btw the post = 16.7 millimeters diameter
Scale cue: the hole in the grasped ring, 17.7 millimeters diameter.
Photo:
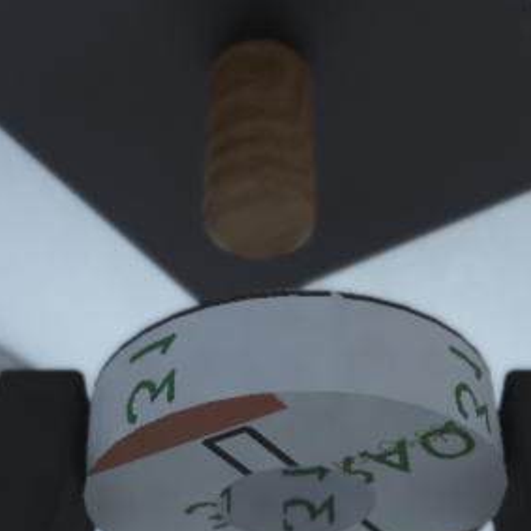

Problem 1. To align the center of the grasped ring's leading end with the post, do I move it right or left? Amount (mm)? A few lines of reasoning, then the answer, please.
Leading end at (292, 411), post at (259, 230)
Gap along the axis ≈ 41.4 mm
Pushed straight on, it lands at (288, 159)
Its miss has a component of 29.5 px right
Scale that way ≈ 7.01 px/mm
Offset = 29.5 / 7.01 = 4.2 mm
Final answer: Left, 4.2 mm

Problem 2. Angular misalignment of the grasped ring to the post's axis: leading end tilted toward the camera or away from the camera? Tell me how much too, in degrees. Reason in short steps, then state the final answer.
If it were straight, the grasped ring would be seen about 57° from end-on
It's seen about 58° from end-on
Its back end leans 58 - 57 = 1° away from the camera, so its leading end points toward the camera
Final answer: Toward, 1 degree

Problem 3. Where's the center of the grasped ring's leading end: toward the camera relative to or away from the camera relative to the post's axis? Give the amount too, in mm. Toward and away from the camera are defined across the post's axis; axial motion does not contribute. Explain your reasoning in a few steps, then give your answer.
Leading end at (292, 411), post at (259, 230)
Gap along the axis ≈ 41.4 mm
Pushed straight on, it lands at (288, 159)
Its miss has a component of 70.9 px toward the camera
Scale that way ≈ 5.01 px/mm
Offset = 70.9 / 5.01 = 14.2 mm
Final answer: Toward, 14.2 mm

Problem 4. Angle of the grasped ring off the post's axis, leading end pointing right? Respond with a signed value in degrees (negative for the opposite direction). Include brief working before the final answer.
Leading end at (292, 411)
10 mm back along its center line: (295, 487)
If it were straight, that would be at (294, 486)
The difference has a component of 1.6 px right
At about 8.91 px/mm, that's 1.6 / 8.91 = 0.2 mm
Its back end leans asin(0.2 / 10) = 1° that way, so its leading end points left
Final answer: -1

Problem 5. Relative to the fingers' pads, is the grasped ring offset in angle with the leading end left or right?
Left

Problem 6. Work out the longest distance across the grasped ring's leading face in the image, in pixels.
402 px

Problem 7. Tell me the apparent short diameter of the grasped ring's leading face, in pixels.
214 px

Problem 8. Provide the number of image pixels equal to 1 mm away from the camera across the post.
4.7

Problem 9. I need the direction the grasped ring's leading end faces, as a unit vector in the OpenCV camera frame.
[-0.03, -0.86, 0.51]
